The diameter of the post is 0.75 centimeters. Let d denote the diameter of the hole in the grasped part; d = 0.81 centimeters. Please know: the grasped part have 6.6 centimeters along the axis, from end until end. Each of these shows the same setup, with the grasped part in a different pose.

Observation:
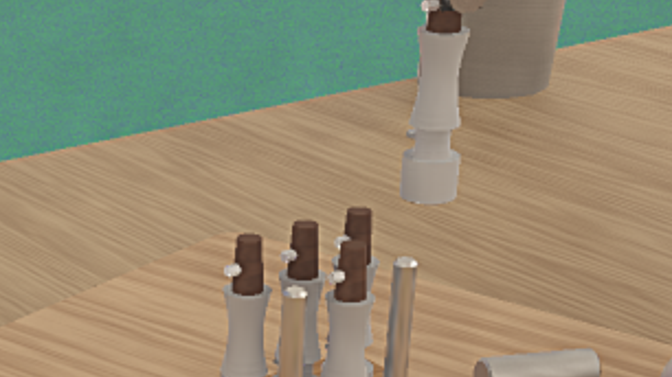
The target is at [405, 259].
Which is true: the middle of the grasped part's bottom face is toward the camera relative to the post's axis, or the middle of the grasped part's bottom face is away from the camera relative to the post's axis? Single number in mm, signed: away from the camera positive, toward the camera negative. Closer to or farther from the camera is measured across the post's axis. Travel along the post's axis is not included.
3
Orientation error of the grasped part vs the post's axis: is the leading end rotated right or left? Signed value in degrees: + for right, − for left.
0
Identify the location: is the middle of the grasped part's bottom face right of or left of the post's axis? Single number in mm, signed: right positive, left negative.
5
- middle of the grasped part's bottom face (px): [427, 196]
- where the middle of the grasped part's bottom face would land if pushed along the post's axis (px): [421, 257]

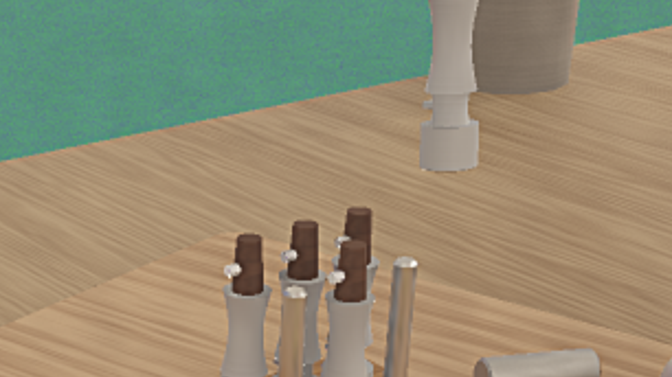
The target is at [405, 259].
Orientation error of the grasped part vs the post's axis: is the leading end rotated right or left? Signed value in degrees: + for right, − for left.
4
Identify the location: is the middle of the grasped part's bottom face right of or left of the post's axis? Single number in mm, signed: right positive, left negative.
10
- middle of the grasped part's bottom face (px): [448, 166]
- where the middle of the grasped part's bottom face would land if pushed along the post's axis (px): [438, 260]

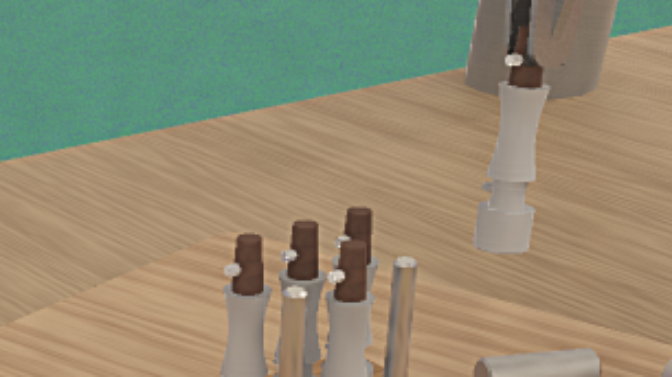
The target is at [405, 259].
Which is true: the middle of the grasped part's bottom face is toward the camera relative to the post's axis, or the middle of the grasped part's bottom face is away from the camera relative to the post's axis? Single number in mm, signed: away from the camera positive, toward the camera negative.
14
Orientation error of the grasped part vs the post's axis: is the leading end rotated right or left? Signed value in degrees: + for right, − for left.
-2
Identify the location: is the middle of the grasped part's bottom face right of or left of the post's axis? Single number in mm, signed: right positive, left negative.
28
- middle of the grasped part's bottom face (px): [500, 247]
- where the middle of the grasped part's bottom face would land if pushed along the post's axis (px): [499, 250]

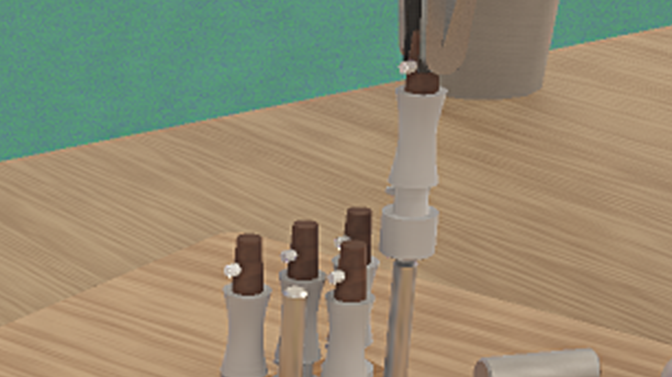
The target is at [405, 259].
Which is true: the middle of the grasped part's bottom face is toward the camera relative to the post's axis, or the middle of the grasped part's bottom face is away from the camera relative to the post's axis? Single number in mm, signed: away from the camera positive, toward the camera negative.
0
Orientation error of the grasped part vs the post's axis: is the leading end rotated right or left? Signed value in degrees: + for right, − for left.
0
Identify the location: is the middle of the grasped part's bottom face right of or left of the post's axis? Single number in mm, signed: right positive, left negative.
0
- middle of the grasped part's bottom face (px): [406, 251]
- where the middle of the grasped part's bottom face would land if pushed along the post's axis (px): [405, 259]

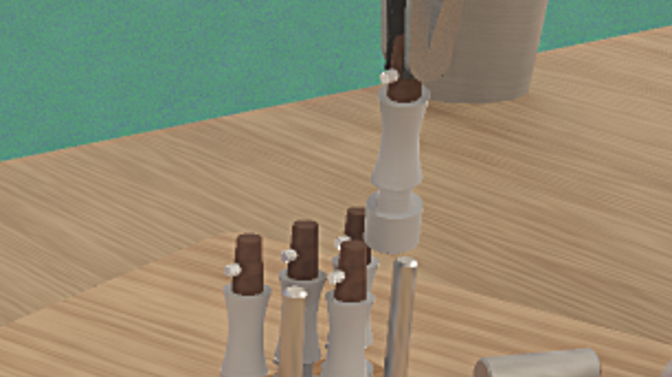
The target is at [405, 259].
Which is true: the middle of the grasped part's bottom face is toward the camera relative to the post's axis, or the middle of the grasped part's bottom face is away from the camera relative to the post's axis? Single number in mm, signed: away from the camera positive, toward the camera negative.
2
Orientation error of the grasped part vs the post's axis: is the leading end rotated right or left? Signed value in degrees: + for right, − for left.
0
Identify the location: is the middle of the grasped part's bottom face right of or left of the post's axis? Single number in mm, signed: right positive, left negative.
-5
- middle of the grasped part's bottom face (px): [391, 238]
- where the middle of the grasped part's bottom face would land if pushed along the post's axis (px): [389, 256]

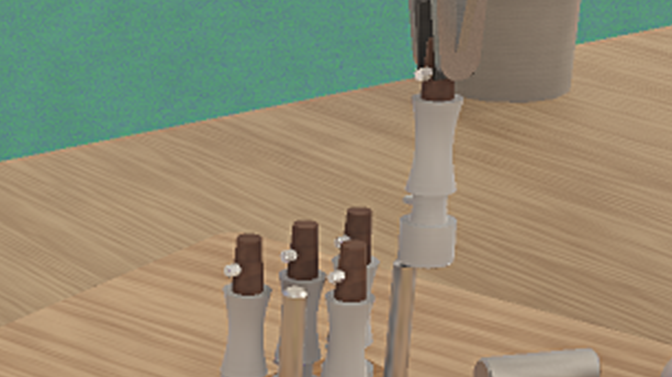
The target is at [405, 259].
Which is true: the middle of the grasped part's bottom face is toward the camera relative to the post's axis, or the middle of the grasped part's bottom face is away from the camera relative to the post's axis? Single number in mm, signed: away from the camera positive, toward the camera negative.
-1
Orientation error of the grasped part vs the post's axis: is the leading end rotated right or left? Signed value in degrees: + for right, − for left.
1
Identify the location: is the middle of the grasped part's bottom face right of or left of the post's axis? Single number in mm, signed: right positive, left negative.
6
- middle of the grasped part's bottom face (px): [425, 260]
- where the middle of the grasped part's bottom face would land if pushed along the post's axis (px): [425, 261]
